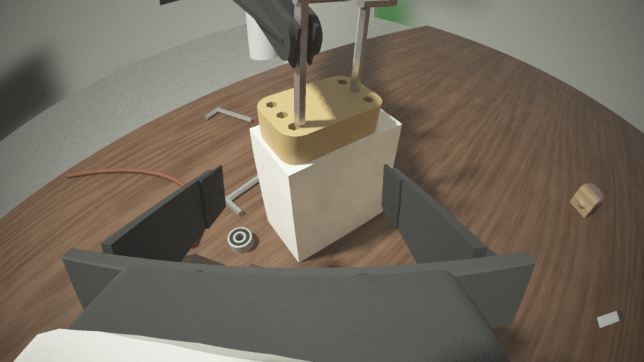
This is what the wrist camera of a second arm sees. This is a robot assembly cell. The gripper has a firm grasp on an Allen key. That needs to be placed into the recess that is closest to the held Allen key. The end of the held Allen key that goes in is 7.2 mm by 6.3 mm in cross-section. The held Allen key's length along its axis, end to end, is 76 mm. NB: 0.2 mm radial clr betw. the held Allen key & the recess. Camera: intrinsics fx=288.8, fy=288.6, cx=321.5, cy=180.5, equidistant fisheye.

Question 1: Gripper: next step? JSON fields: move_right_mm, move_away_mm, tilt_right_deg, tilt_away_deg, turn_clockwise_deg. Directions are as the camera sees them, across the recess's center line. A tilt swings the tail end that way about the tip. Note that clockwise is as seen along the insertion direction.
{"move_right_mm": -3.5, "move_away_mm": -1.5, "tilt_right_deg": -1, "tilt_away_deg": 1, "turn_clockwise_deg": -7}
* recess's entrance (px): x=293, y=126
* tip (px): x=299, y=122
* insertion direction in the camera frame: [-0.04, 0.67, 0.74]
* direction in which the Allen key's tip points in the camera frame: [-0.06, 0.65, 0.76]
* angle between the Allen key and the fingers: 75°
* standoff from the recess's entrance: 1.8 mm
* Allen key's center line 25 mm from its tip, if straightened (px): x=299, y=84
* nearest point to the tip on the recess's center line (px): x=293, y=123
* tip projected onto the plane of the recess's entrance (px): x=299, y=124
